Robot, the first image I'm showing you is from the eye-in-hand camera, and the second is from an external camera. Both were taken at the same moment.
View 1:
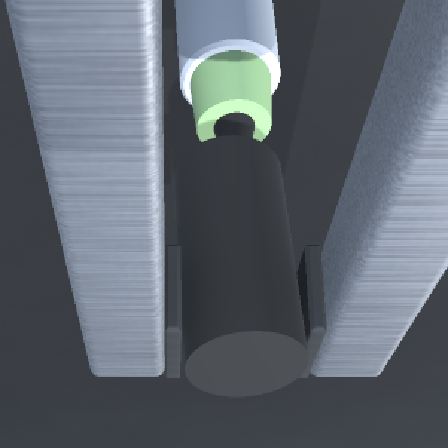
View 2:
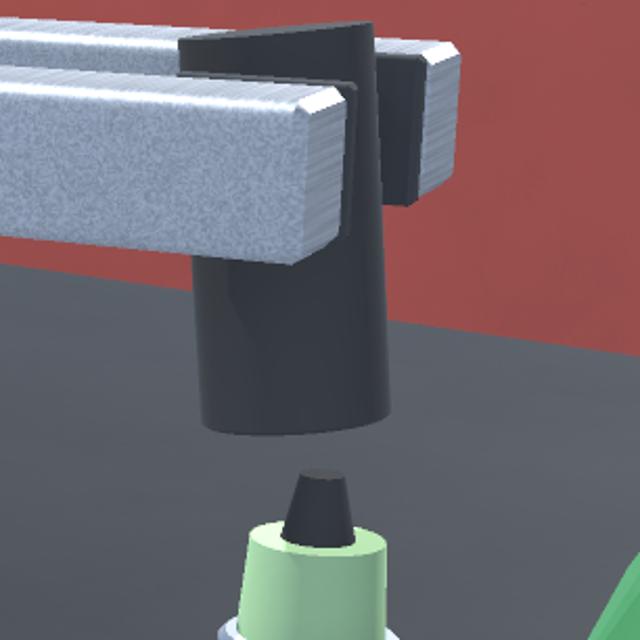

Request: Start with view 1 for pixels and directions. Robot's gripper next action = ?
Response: Swing the gripped marker cap's tail end 7 degrees to the far side, pivoting on its leading end. Move the gripped marker cap 1.7 mm right and 2.3 mm to the far side. Then push it straight on.
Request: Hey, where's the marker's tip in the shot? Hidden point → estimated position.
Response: (236, 157)
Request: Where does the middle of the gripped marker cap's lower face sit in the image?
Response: (226, 176)
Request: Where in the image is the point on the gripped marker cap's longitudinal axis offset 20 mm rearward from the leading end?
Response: (238, 286)
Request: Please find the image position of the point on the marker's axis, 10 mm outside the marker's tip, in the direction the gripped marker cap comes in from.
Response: (241, 213)
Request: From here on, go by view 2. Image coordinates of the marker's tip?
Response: (322, 474)
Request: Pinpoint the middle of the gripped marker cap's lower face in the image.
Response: (295, 419)
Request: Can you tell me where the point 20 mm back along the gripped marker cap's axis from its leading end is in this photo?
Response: (282, 184)
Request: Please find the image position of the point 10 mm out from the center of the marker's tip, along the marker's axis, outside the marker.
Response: (331, 359)
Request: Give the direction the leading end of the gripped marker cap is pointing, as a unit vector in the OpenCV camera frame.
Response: [0.10, 0.98, 0.19]
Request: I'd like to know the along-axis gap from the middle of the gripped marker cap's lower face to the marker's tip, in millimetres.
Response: 5.0
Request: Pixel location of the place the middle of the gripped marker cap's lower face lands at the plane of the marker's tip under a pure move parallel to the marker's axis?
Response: (291, 475)
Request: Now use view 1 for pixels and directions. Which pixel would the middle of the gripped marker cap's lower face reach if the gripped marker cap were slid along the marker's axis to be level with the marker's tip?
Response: (224, 149)
